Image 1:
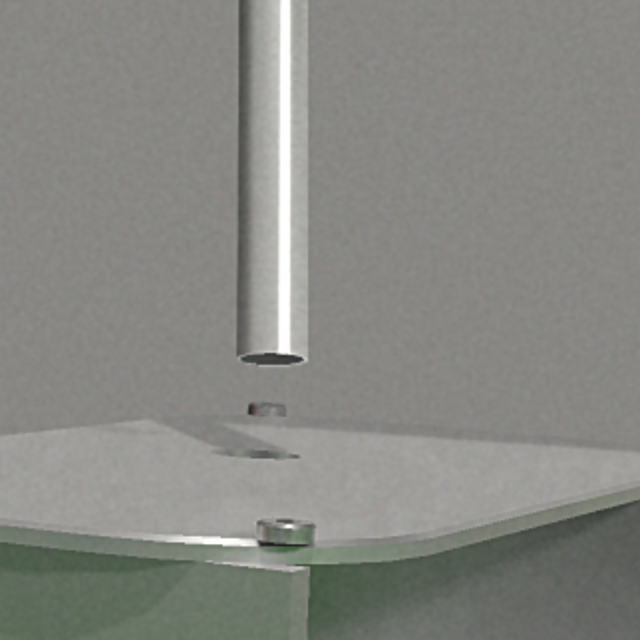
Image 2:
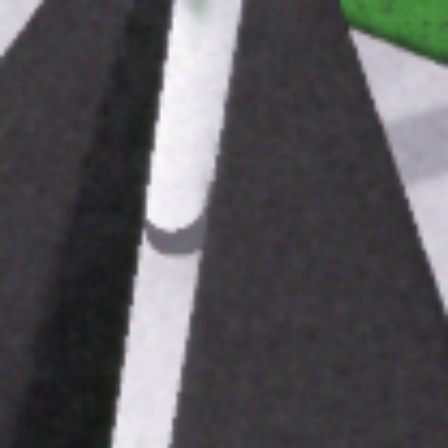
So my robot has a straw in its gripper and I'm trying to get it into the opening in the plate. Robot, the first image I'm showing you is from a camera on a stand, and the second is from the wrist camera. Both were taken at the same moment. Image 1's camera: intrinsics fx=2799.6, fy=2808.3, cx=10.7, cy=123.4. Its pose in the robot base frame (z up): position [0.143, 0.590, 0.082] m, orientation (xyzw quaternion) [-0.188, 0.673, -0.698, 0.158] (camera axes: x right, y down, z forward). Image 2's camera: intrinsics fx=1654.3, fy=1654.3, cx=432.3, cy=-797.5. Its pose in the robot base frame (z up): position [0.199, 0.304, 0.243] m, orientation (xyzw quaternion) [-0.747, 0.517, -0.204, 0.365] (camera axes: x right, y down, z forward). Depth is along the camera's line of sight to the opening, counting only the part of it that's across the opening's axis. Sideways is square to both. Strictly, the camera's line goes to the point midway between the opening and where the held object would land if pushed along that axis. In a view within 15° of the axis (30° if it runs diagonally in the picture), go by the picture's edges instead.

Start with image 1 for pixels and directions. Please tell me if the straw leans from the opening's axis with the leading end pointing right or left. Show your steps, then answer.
Leading end at (272, 359)
20 mm back along its center line: (273, 139)
If it were straight, that would be at (282, 131)
The difference has a component of 9.5 px left
At about 11.27 px/mm, that's 9.5 / 11.27 = 0.8 mm
Its upper end leans asin(0.8 / 20) = 2° that way, so its leading end points right
Answer: right

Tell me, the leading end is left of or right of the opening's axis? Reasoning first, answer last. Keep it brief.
Leading end at (272, 359), opening at (254, 454)
Gap along the axis ≈ 8.3 mm
Pushed straight in, it lands at (267, 454)
Its miss has a component of 13.2 px right
Scale that way ≈ 11.43 px/mm
Offset = 13.2 / 11.43 = 1.2 mm
Answer: right

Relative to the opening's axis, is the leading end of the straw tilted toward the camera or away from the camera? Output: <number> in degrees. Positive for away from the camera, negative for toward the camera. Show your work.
If it were straight, the straw would be seen about 87° from end-on
It's seen about 101° from end-on
Its upper end leans 101 - 87 = 14° away from the camera, so its leading end points toward the camera
Answer: -14
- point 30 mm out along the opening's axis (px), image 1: (270, 111)
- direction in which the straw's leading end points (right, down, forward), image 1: [-0.03, 0.96, -0.27]
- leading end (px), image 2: (173, 193)
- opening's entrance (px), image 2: (181, 211)
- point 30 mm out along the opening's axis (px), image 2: (123, 90)
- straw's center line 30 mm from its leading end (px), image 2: (199, 50)
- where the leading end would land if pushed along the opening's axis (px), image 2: (187, 224)
